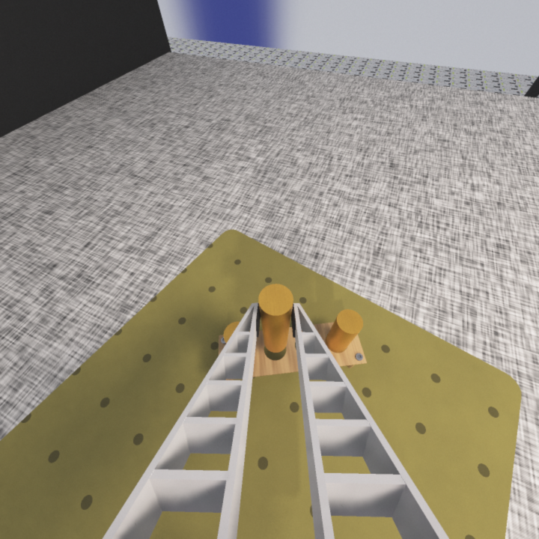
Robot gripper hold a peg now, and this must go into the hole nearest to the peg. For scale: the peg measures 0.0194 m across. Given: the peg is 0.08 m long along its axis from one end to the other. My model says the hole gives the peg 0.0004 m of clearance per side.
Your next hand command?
Shift the peg 0.7 mm nearer to the camera. Then push it straight in.
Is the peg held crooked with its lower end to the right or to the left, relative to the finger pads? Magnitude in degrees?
left, 0.2°
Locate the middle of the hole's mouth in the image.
(275, 348)
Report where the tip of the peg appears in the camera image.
(275, 340)
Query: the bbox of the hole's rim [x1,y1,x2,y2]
[263, 337, 286, 360]
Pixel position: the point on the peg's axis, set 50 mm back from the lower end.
(275, 318)
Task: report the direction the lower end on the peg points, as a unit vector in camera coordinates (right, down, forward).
[0.02, 0.54, 0.84]
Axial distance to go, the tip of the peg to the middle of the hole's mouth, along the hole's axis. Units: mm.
Hard to tell from this far: about 9 to 33 mm. A closer look would settle it.
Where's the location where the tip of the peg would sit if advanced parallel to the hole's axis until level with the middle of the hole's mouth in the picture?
(275, 348)
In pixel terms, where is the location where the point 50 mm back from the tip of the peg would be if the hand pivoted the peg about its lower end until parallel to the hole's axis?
(275, 316)
